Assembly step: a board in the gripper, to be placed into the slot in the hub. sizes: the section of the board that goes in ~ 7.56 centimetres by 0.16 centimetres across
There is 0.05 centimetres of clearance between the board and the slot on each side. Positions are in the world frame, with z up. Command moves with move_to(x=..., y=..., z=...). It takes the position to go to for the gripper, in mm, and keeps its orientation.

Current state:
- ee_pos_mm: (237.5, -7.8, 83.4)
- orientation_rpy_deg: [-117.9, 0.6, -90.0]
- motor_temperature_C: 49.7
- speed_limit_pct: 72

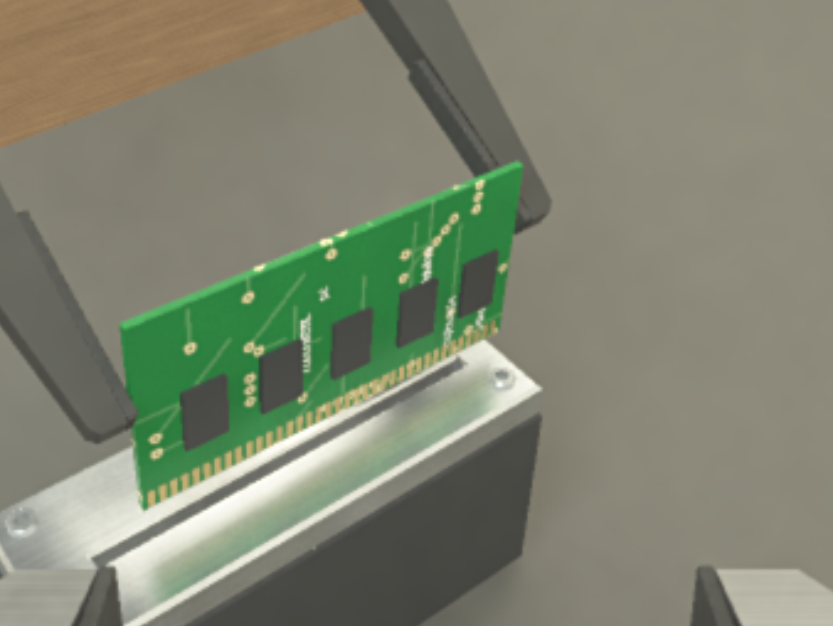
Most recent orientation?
[-117.9, 0.6, -90.0]
